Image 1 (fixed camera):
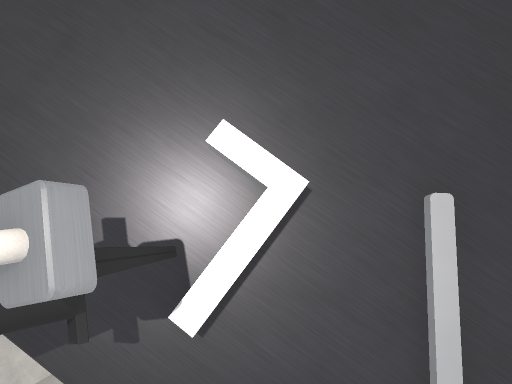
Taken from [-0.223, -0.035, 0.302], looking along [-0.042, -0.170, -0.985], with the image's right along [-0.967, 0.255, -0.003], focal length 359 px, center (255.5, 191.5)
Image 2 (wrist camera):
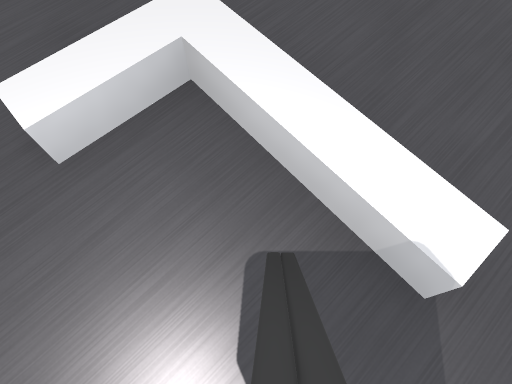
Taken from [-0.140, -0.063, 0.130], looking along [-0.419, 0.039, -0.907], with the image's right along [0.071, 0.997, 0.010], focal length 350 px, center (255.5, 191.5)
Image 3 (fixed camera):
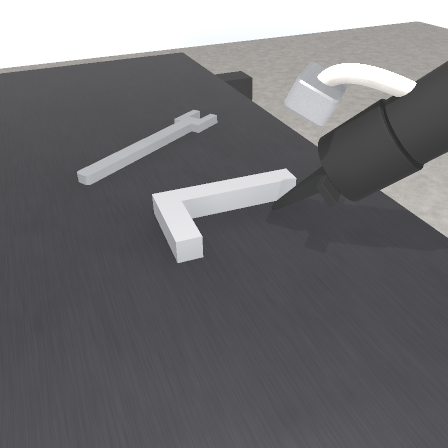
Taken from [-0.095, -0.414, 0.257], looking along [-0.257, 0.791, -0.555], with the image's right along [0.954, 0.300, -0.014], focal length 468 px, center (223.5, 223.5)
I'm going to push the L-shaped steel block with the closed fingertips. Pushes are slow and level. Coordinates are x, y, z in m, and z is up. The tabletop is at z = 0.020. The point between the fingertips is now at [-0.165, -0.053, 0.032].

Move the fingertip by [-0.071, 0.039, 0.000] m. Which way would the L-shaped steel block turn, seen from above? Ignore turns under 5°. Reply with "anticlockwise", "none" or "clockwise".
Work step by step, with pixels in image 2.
The push goes from [280, 257] to [364, 63].
In image 2, it goes mostly up.
The center of mass is at [234, 107].
The push's line passes right of the center of mass.
Pushing up, right of the center of mass, turns it counterclockwise.
Answer: anticlockwise
